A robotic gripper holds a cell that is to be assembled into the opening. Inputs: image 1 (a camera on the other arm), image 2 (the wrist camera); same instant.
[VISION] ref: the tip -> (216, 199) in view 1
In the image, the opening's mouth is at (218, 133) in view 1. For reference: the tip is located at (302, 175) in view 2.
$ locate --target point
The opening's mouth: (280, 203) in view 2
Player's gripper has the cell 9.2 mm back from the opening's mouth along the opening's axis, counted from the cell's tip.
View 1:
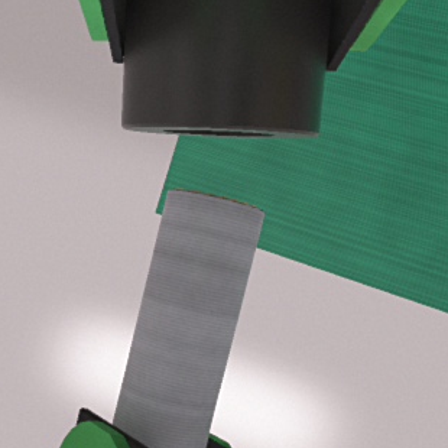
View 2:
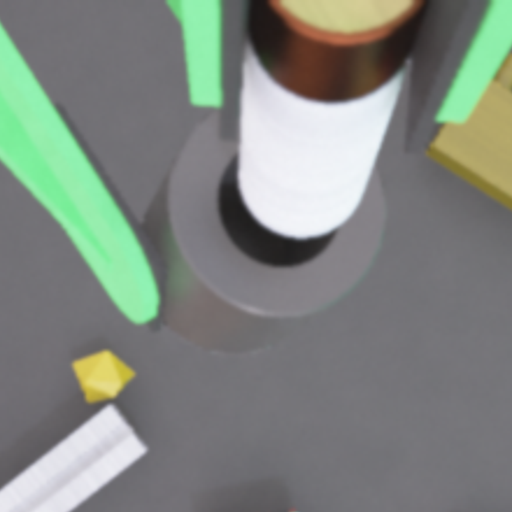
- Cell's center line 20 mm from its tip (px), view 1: (183, 334)
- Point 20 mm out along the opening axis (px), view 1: (209, 273)
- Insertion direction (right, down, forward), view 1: [0.04, -0.98, -0.21]
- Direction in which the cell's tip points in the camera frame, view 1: [0.23, -0.97, -0.09]
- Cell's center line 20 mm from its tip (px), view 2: (315, 106)
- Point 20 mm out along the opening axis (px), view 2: (329, 147)
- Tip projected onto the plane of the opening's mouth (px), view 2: (280, 199)
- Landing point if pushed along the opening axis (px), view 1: (221, 133)
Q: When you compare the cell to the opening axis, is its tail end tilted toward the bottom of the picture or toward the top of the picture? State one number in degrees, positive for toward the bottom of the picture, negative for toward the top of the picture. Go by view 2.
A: -1
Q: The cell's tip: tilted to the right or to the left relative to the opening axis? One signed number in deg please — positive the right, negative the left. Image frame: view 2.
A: 13
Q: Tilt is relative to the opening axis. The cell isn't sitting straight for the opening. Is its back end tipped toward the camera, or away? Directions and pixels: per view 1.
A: Toward
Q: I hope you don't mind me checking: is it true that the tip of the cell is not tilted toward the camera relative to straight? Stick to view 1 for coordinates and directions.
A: Yes
